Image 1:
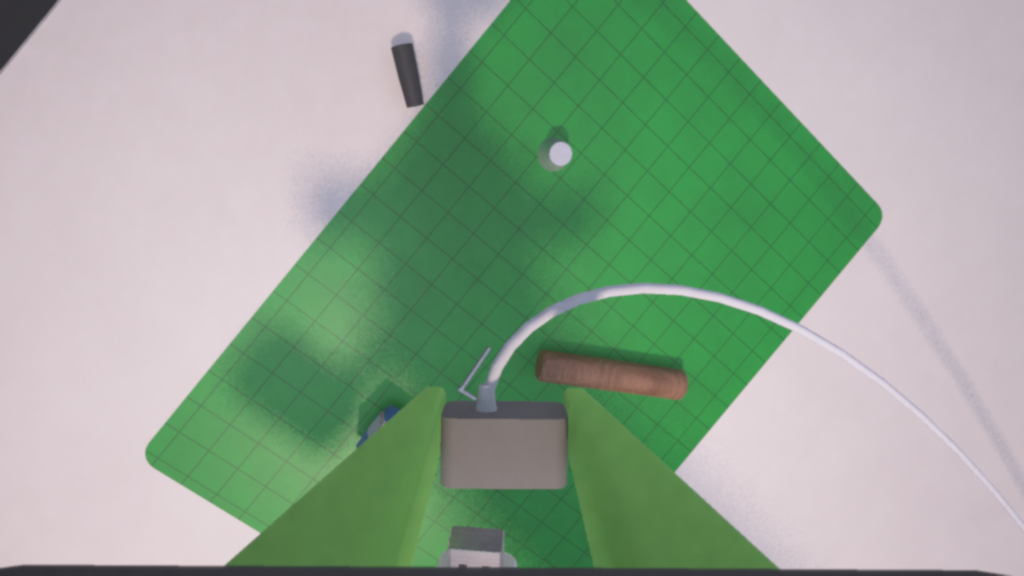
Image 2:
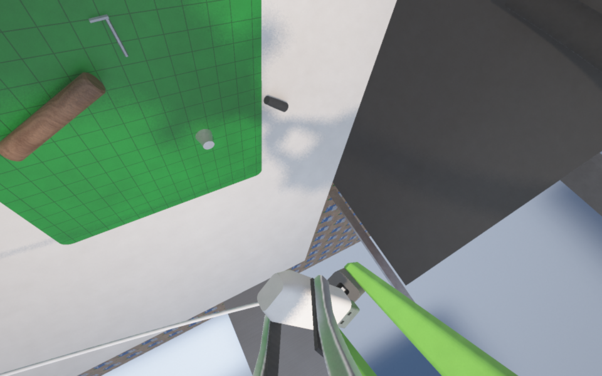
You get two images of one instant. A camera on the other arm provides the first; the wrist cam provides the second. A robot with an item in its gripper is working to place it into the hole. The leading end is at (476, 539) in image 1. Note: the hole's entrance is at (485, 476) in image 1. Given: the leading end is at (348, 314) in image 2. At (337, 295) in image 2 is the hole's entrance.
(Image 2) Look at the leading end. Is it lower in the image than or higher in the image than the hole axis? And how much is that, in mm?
Lower, 6 mm
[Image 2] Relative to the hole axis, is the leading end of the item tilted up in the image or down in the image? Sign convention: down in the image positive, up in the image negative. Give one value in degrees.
19.7
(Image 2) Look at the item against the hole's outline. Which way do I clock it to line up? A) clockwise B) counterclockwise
A
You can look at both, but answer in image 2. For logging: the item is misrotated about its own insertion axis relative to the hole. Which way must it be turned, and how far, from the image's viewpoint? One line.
clockwise 4.3 degrees
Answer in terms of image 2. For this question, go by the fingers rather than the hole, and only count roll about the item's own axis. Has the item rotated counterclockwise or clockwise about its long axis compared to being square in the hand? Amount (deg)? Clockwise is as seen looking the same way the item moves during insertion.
Counterclockwise, 12.7 degrees
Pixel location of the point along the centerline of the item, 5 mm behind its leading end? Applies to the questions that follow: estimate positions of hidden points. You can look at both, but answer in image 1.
(476, 553)
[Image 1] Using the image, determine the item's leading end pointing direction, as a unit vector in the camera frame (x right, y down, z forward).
[0.02, -0.85, -0.53]
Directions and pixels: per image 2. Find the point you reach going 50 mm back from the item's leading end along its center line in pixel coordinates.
(273, 292)
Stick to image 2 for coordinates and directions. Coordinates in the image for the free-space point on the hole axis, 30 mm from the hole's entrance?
(317, 309)
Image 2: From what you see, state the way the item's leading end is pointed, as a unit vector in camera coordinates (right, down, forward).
[0.66, 0.42, 0.62]
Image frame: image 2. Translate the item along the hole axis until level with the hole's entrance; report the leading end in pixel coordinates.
(353, 308)
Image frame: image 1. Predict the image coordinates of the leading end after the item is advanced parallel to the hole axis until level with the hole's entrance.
(476, 492)
